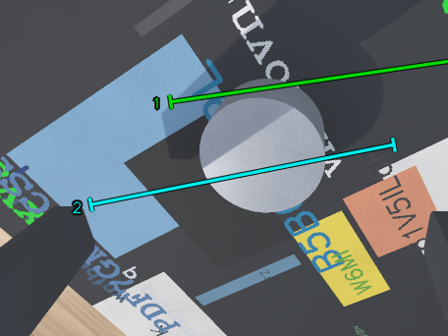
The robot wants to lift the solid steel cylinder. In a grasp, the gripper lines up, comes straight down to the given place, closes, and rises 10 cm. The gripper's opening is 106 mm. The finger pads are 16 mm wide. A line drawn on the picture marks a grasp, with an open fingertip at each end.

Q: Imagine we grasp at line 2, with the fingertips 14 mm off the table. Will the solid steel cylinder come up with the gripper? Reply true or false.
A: true
